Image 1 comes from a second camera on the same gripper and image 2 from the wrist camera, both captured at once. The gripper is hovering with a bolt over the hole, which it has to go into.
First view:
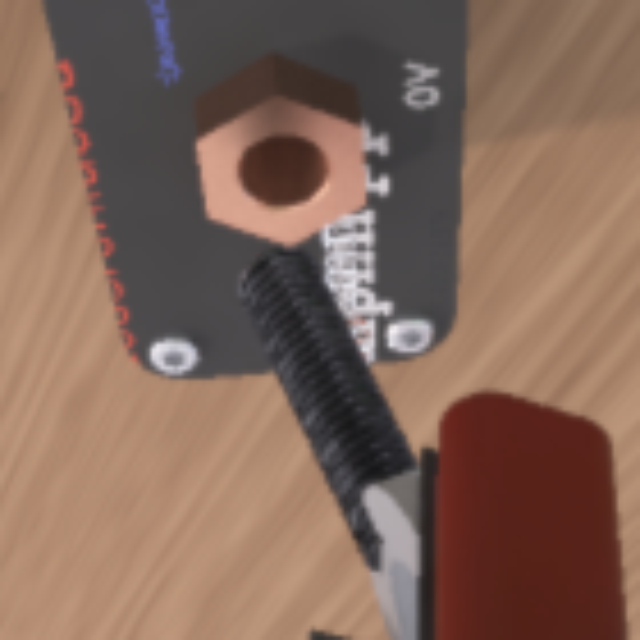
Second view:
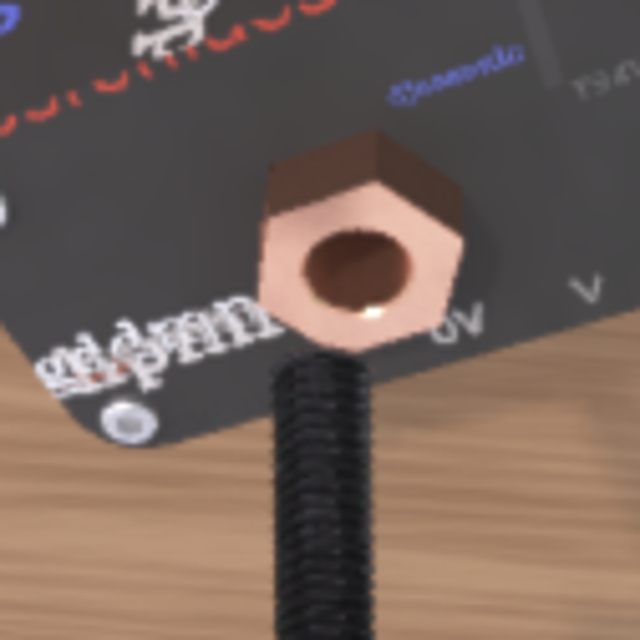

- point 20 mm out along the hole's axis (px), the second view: [357, 463]

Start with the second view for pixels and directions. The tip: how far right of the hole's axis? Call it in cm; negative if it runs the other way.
-0.27
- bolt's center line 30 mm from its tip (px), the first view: [402, 533]
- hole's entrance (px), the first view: [283, 174]

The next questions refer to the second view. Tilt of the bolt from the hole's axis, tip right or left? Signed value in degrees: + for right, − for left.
-1
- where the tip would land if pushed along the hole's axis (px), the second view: [324, 267]

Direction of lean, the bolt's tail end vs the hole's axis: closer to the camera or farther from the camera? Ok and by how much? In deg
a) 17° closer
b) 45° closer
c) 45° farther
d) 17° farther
d

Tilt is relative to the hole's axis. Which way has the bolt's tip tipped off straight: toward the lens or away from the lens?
Toward the lens, by 17°.
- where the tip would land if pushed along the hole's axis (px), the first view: [268, 194]
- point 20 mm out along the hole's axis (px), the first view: [298, 326]
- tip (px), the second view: [322, 368]
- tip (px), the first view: [275, 275]
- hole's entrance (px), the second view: [357, 274]
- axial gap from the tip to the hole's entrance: 1.10 cm

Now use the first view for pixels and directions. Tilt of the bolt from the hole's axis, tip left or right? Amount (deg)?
left, 16°

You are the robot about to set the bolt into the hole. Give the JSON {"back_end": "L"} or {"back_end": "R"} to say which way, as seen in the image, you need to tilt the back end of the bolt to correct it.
{"back_end": "L"}
